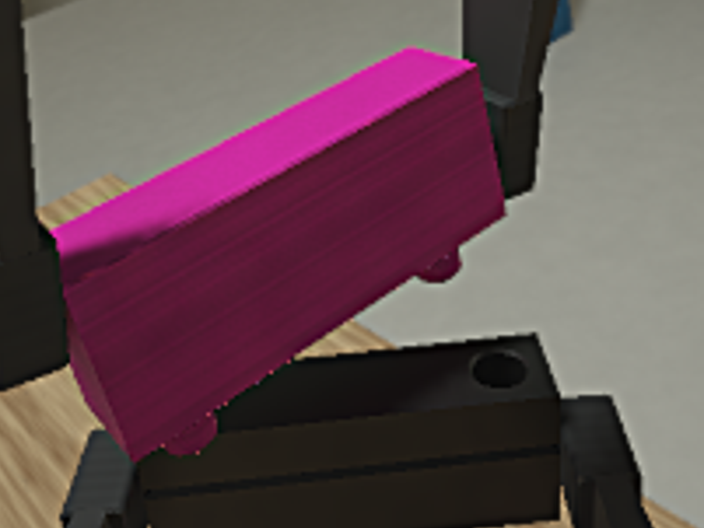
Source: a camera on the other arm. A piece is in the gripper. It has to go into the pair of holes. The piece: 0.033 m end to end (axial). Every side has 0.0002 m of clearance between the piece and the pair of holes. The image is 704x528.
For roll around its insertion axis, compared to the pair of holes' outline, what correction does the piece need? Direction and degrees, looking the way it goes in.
Clockwise 32.7°
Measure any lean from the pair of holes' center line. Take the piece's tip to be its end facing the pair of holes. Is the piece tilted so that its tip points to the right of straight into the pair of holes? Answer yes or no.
yes
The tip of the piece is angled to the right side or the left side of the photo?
It is angled to the right side.
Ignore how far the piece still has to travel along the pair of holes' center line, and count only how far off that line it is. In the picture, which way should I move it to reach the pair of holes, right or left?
right
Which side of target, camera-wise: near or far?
Far.
